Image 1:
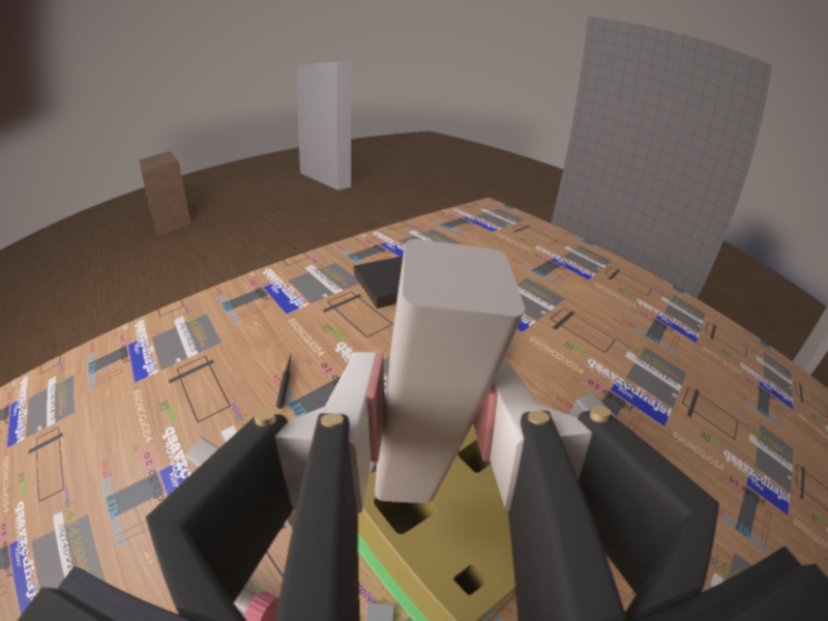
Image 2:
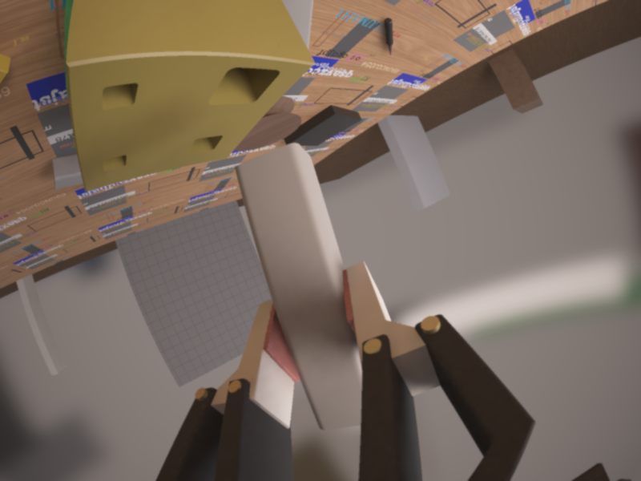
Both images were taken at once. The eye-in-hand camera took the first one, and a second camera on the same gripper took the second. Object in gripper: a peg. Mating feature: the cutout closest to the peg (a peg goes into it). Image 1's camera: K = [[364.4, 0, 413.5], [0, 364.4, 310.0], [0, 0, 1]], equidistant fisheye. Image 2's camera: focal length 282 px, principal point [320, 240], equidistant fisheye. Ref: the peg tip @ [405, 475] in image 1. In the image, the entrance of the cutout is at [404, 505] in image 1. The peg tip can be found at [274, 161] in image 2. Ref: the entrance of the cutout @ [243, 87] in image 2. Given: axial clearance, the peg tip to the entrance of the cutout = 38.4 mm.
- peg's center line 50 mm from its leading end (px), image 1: [422, 417]
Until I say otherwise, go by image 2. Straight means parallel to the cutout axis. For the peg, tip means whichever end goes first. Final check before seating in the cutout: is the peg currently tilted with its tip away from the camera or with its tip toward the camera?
It is tilted with its tip 2° away from the camera.
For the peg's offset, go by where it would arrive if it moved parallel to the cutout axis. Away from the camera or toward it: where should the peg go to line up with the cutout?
Away from it
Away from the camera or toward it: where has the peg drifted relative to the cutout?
Toward it
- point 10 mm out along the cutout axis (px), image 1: [405, 498]
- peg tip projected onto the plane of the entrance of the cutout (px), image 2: [245, 85]
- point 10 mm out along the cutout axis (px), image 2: [250, 105]
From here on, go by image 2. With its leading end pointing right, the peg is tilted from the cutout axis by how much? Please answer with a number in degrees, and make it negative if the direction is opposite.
5
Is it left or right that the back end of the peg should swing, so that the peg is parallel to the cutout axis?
right
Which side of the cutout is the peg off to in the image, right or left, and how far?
Right, 1.0 mm
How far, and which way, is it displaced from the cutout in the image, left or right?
1.0 mm right
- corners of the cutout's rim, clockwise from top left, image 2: [229, 67], [283, 70], [254, 103], [206, 105]
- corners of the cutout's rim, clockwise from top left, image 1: [370, 500], [409, 476], [439, 510], [399, 536]
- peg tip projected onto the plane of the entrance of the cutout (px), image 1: [402, 506]
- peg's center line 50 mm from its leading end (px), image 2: [310, 284]
